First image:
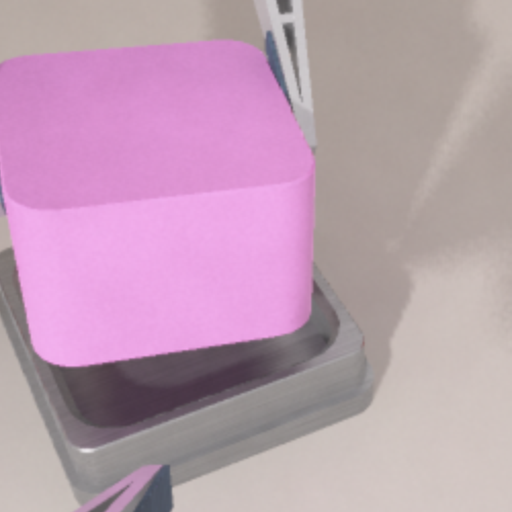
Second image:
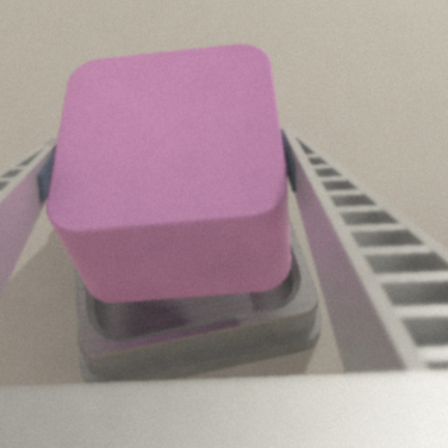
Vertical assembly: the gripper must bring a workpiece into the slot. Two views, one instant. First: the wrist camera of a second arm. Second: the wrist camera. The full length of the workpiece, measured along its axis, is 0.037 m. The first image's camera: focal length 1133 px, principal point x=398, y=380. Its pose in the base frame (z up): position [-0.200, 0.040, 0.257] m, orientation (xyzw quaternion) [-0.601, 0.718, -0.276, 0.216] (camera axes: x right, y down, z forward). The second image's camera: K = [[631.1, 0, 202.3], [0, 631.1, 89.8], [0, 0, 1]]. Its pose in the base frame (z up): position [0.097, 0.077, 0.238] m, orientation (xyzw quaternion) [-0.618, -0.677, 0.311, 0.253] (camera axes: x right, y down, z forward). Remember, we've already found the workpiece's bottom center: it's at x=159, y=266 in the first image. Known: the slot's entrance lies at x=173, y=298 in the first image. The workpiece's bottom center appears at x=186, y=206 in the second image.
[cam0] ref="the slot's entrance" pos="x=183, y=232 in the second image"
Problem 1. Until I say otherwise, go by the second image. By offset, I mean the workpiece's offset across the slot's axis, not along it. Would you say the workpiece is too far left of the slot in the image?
No

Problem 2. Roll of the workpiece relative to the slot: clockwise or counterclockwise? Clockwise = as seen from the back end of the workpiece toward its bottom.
Clockwise

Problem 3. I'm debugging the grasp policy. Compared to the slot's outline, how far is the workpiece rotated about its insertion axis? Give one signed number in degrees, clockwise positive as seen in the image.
10°

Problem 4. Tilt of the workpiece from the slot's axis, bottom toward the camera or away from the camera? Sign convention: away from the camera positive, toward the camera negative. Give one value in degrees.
4

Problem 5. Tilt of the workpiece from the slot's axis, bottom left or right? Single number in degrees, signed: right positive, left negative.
5

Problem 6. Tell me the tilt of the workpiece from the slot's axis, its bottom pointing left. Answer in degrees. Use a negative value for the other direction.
-5
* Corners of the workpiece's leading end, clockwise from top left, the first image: x=12, y=207, x=258, y=178, x=320, y=331, x=36, y=374
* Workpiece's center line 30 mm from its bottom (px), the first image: x=149, y=146
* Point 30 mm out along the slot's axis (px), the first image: x=154, y=194
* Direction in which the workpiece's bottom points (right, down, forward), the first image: [-0.08, 0.72, 0.69]
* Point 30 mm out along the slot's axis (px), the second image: x=176, y=168
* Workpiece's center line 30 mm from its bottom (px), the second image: x=170, y=143
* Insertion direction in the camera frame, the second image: [0.04, 0.73, 0.68]
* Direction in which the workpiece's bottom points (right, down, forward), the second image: [0.12, 0.68, 0.73]
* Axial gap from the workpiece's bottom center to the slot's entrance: 11.3 mm
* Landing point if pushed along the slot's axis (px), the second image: x=189, y=228
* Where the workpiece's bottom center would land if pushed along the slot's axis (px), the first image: x=166, y=303
